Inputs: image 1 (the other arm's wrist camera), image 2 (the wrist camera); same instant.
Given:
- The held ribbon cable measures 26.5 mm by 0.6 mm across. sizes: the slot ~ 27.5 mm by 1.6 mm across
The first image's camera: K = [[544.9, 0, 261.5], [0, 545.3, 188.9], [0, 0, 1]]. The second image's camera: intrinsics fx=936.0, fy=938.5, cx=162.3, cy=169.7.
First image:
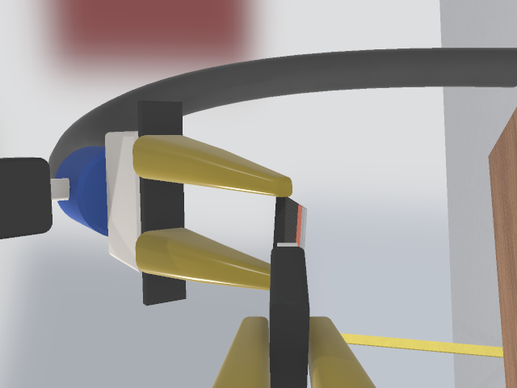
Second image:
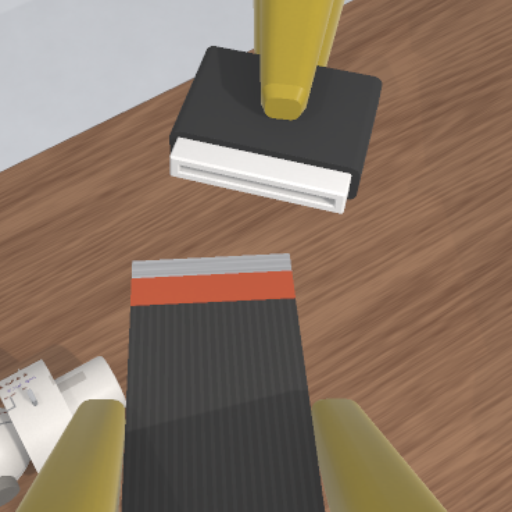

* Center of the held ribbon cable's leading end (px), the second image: [210, 258]
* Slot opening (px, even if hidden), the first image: [286, 293]
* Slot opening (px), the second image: [255, 185]
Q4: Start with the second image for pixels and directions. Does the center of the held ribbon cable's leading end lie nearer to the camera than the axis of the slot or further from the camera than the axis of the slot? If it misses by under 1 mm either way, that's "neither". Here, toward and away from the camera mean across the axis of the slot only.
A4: Further
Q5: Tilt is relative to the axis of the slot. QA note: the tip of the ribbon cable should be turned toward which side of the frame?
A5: Right
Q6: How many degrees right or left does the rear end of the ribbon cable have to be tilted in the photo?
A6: 16° left.
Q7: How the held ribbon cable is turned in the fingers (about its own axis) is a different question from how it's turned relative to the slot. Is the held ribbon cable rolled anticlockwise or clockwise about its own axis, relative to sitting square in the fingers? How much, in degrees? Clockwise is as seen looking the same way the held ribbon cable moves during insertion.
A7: Anticlockwise, 4 degrees
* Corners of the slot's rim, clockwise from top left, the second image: [179, 166], [334, 200], [333, 206], [179, 172]
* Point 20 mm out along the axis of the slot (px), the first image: [285, 256]
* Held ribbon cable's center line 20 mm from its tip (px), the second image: [214, 351]
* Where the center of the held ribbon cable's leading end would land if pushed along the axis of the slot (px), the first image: [305, 281]
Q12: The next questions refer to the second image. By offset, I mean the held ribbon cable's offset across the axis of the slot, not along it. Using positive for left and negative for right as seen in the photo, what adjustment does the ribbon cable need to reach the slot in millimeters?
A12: -3.1 mm
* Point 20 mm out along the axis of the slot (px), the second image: [224, 276]
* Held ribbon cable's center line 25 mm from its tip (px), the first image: [288, 238]
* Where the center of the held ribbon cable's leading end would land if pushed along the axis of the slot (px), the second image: [231, 198]
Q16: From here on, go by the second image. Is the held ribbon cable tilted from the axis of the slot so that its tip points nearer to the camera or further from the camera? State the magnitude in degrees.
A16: Further, 12 degrees
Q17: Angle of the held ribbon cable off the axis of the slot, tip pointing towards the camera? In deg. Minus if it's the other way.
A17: -12
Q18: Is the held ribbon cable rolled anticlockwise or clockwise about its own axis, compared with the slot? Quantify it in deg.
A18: Anticlockwise, 4 degrees
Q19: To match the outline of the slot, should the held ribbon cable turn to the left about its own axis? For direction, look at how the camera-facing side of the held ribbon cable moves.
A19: No
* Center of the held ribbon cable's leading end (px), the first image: [303, 254]
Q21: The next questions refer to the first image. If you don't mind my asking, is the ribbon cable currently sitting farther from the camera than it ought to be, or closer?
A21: closer
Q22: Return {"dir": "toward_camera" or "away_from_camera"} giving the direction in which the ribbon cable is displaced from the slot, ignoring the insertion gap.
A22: {"dir": "toward_camera"}
